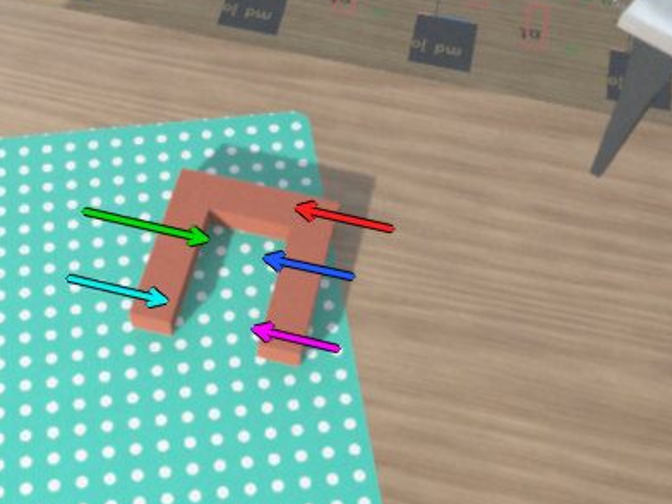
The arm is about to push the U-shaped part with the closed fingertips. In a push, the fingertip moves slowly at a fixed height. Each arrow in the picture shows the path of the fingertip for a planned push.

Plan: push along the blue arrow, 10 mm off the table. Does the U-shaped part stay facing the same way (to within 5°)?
Yes.

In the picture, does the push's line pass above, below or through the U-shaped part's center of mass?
Through it

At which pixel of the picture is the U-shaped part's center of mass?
(241, 252)

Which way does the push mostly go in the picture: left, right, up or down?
left

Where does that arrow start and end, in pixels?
From (351, 276) to (267, 258)
